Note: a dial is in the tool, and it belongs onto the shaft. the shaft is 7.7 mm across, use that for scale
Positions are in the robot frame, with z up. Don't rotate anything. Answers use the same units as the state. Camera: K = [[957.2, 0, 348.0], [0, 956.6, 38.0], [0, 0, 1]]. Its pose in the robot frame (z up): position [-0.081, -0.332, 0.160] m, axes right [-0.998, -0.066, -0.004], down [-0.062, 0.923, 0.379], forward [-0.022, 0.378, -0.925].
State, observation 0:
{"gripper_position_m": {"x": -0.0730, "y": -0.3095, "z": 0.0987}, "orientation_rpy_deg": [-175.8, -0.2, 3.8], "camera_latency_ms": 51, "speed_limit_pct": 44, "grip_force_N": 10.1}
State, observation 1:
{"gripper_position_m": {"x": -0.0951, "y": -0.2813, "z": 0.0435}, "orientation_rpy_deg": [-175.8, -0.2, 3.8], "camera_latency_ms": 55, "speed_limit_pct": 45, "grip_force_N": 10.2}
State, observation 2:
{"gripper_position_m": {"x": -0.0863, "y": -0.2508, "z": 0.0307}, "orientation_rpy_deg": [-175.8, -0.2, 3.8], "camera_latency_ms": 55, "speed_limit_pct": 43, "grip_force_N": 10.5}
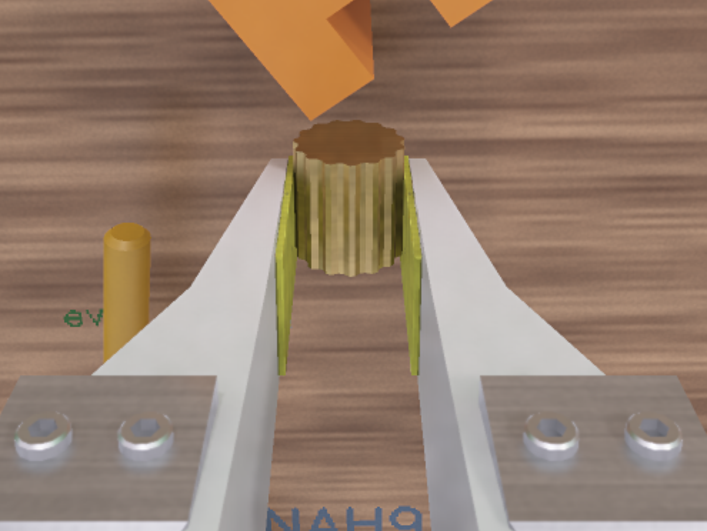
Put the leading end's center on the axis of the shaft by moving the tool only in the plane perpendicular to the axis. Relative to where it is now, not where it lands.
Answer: {"x": 0.0361, "y": -0.0012, "z": -0.0107}
